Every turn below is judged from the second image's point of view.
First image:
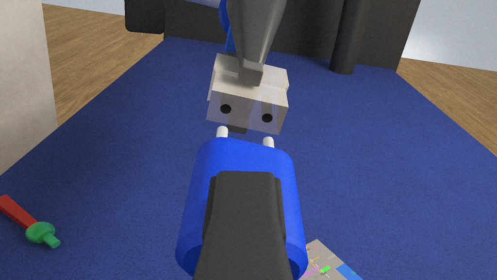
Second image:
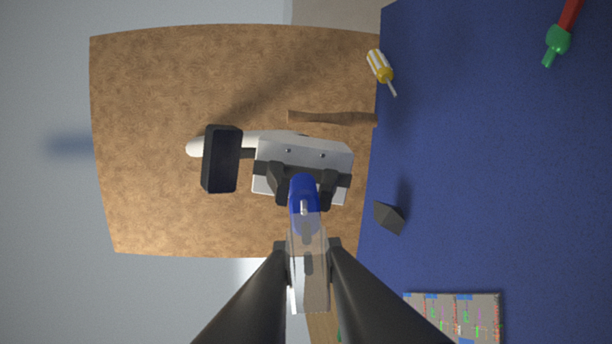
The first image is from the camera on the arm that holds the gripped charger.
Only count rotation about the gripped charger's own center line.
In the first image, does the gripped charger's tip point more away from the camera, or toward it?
away
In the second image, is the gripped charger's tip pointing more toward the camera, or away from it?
toward
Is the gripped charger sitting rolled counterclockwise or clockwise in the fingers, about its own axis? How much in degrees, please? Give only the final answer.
14° counterclockwise
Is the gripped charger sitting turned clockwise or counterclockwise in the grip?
counterclockwise
